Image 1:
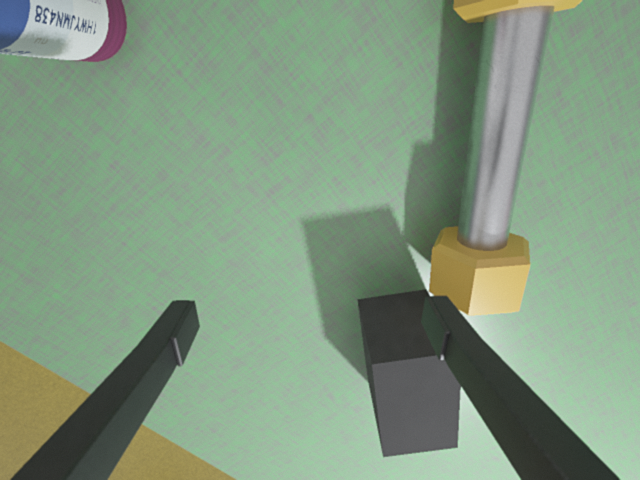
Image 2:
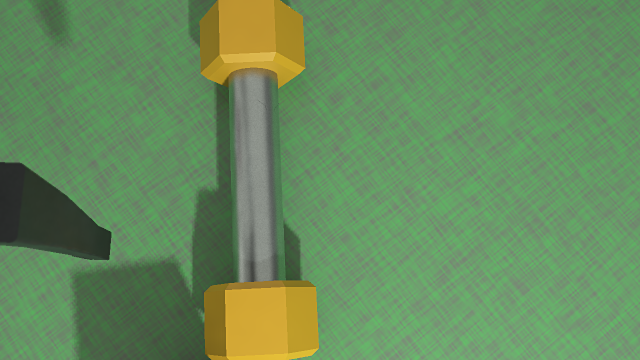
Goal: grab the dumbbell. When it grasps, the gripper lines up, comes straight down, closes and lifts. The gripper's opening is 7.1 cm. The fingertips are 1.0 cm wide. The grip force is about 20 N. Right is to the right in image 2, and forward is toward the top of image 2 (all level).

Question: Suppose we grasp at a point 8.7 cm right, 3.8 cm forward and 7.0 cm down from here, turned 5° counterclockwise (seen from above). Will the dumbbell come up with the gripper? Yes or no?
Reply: Yes
